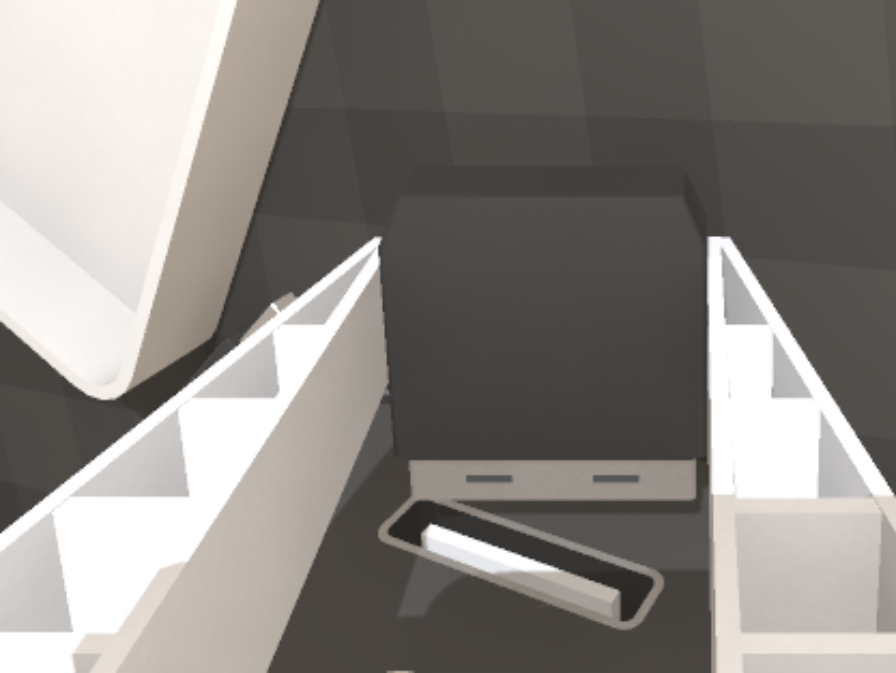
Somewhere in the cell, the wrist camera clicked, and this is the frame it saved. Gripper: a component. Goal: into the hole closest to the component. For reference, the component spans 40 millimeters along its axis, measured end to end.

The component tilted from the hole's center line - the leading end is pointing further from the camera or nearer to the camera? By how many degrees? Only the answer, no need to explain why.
0°
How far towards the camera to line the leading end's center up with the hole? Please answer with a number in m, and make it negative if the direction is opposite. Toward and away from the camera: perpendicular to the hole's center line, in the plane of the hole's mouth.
0.0012
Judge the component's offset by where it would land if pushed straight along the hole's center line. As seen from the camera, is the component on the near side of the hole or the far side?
far
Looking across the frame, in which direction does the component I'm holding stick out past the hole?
To the right.
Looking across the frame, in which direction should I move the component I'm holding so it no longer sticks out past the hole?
To the left.
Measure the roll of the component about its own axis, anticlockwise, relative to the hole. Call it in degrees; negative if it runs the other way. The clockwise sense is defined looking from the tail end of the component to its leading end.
24
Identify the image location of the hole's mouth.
(516, 556)
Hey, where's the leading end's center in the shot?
(556, 482)
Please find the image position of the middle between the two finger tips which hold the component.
(554, 290)
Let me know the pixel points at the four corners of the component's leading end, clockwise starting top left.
(423, 464), (696, 464), (696, 501), (410, 501)
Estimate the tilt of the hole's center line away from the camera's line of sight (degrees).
49°
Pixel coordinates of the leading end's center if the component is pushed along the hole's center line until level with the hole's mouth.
(559, 543)
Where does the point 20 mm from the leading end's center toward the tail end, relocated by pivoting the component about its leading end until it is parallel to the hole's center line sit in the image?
(551, 335)
